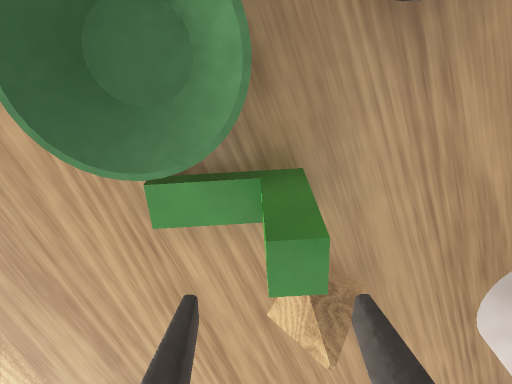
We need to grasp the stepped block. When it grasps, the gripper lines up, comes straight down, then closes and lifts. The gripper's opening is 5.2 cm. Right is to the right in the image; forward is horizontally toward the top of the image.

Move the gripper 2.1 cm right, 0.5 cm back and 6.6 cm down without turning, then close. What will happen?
It's held firmly, and lifts cleanly.

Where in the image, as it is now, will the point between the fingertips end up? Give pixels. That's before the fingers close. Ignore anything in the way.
[307, 222]
